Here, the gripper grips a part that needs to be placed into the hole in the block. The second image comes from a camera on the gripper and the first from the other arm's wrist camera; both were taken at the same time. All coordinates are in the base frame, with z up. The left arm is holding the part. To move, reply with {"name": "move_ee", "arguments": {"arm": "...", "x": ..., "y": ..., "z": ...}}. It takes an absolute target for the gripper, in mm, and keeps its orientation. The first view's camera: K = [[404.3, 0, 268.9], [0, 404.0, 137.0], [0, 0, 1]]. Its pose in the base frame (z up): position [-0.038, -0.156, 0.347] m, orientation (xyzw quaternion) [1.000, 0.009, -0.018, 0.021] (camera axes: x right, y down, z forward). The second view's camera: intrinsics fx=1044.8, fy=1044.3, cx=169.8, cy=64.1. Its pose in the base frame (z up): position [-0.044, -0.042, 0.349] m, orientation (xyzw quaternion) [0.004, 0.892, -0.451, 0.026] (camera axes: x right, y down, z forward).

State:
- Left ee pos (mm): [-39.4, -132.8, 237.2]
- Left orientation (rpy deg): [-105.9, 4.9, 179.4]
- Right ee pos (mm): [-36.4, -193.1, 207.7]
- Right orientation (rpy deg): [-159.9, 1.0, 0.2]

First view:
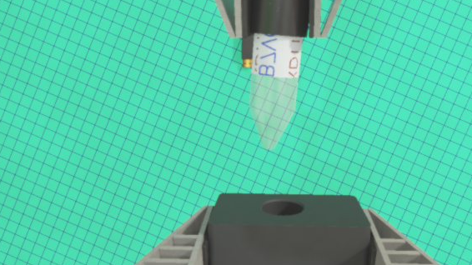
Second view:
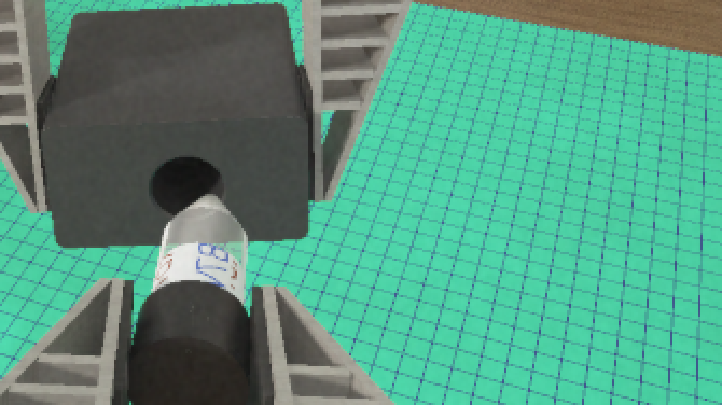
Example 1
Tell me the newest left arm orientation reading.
[-105.9, 4.9, 179.4]
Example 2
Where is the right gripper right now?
[-36.4, -193.1, 207.7]
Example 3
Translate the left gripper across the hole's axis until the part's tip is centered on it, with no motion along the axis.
{"name": "move_ee", "arguments": {"arm": "left", "x": -35.1, "y": -130.8, "z": 225.0}}
